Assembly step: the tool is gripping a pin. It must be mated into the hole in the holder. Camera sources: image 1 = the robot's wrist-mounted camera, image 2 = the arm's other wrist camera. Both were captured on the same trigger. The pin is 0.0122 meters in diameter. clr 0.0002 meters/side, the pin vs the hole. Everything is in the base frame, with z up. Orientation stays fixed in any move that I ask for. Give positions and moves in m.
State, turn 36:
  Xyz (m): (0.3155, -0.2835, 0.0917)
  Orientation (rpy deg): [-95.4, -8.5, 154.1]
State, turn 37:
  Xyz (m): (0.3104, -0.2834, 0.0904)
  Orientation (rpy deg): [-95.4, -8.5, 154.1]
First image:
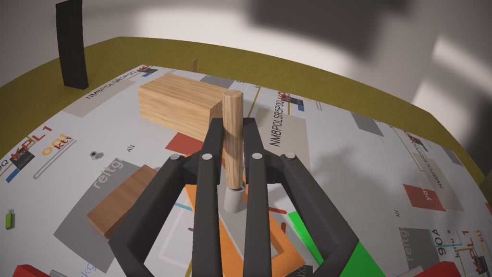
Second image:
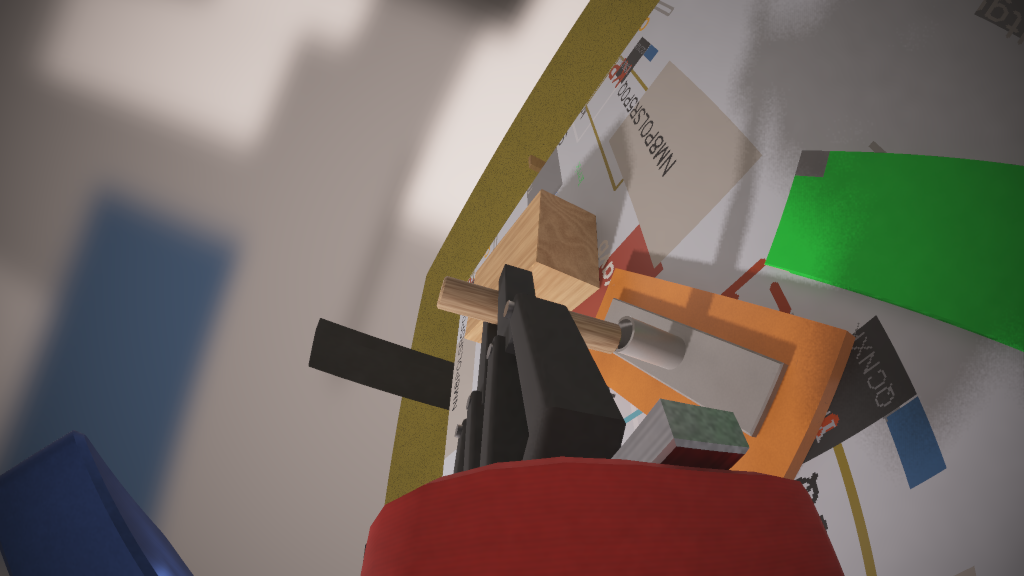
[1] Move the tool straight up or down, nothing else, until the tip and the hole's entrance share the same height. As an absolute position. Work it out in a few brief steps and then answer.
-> Now at (0.3104, -0.2834, 0.0904)
Move by (0.0000, 0.0000, -0.0032)
x: 0.3104 + 0.0000 = 0.3104
y: -0.2834 + 0.0000 = -0.2834
z: 0.0904 - 0.0032 = 0.0872
Final answer: (0.3104, -0.2834, 0.0872)
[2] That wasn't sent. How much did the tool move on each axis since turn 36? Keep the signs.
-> (-0.0051, 0.0001, -0.0013)
